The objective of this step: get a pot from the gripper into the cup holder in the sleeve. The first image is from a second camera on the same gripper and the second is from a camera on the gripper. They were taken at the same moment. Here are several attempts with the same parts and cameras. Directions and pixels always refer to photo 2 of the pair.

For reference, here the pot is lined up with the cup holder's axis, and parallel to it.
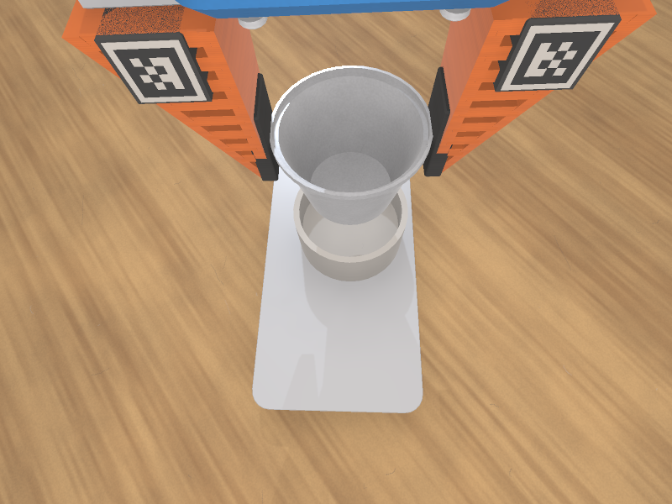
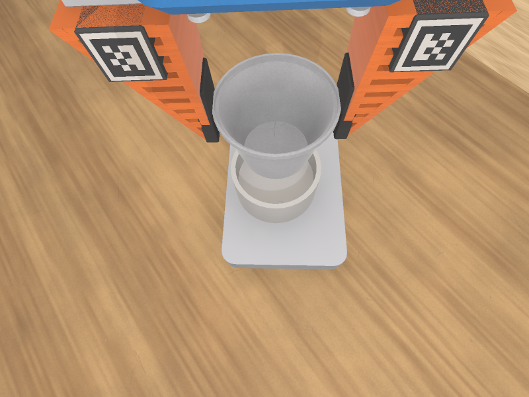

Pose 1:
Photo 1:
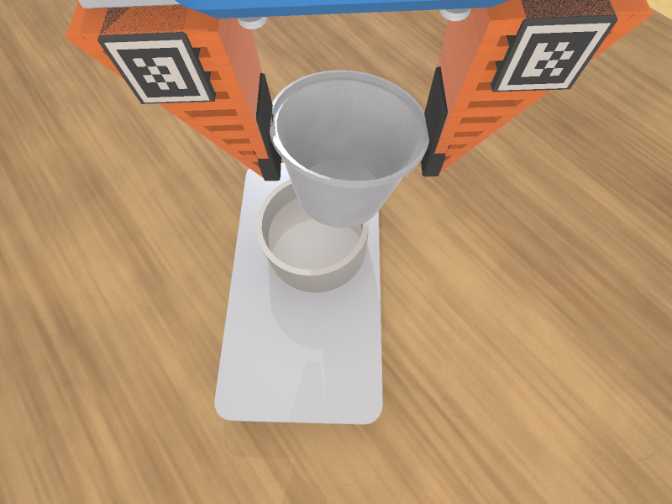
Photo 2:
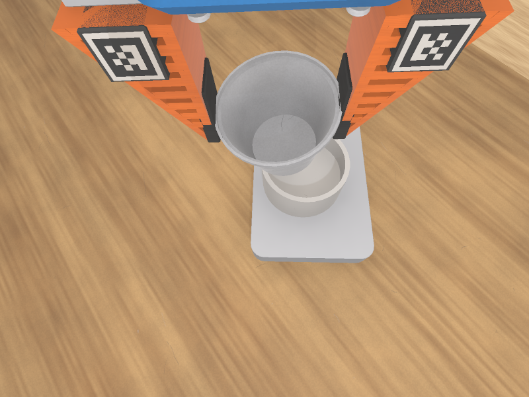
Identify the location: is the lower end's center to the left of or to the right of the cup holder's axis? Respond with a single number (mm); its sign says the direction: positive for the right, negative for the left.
-12
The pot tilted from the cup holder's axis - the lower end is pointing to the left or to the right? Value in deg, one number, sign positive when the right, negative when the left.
6
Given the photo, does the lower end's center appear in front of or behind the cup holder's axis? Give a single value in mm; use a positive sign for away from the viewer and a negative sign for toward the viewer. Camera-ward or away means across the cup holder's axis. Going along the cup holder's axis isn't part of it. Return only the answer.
-4
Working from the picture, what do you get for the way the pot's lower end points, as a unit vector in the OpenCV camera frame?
[0.15, 0.26, 0.96]
